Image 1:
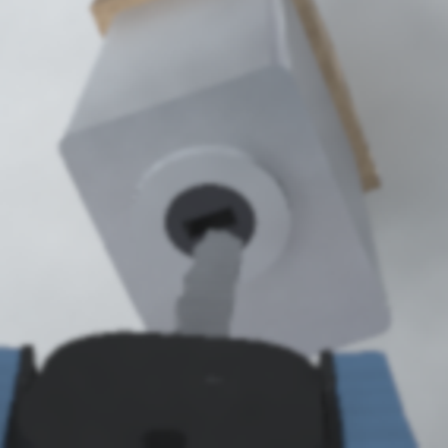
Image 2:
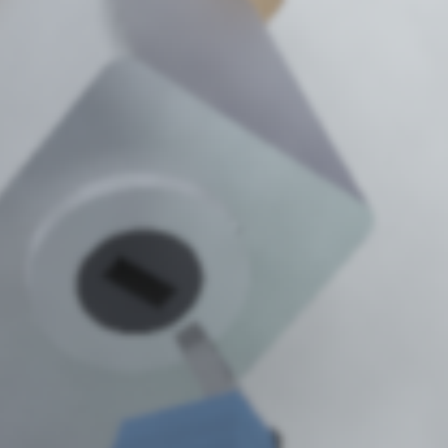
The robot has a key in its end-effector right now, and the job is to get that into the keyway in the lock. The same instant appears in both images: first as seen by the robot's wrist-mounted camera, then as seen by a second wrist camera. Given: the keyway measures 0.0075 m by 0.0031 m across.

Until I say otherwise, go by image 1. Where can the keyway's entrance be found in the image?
(210, 223)

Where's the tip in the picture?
(216, 240)

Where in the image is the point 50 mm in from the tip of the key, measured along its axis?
(167, 443)

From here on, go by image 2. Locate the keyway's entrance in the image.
(139, 282)

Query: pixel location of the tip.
(190, 334)

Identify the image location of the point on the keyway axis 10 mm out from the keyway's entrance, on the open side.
(155, 339)

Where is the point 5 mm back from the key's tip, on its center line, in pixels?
(204, 359)

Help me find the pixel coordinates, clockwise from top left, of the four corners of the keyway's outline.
(119, 254), (178, 288), (159, 310), (100, 276)

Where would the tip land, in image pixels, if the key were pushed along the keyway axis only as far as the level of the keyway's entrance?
(172, 275)

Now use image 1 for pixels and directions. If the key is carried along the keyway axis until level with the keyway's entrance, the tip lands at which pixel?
(218, 204)

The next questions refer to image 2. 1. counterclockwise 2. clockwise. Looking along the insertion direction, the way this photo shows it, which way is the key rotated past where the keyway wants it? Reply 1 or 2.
2

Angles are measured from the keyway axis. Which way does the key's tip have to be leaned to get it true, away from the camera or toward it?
Toward

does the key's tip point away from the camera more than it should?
yes

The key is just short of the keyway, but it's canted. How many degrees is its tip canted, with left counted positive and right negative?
+6°

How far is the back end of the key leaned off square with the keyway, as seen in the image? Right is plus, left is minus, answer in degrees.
6°

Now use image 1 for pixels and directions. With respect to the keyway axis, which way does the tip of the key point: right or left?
right

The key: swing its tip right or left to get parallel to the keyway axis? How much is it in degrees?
left, 3°
